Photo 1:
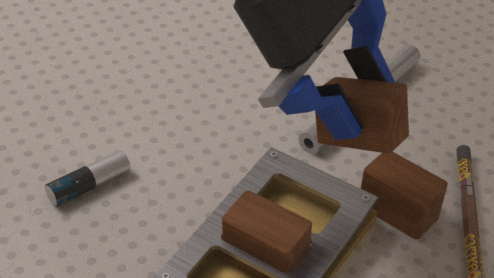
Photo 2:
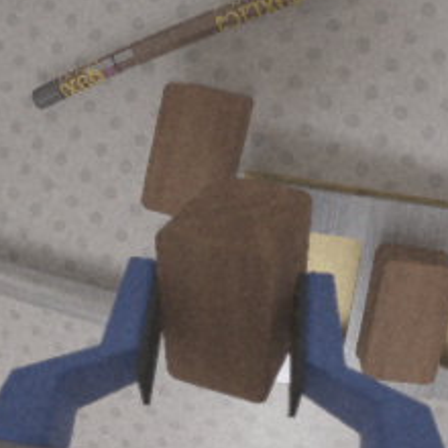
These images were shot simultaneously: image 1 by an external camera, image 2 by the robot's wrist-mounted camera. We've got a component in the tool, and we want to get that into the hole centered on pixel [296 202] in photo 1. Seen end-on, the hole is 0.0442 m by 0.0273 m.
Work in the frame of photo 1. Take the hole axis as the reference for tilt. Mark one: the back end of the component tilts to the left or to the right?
left
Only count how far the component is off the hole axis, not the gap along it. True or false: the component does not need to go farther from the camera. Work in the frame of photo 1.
True
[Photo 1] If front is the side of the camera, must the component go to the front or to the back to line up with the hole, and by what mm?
To the front, 6.5 mm.
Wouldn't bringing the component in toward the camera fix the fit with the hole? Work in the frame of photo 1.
Yes
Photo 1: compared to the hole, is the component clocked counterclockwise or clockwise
counterclockwise
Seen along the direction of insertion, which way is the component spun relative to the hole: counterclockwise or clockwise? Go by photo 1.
It's spun counterclockwise.
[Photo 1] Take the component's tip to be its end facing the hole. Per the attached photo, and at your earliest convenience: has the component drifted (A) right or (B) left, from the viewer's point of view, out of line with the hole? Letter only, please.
A
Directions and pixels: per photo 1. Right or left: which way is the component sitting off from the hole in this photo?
right
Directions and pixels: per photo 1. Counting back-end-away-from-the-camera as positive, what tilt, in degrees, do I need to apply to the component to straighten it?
-22 degrees
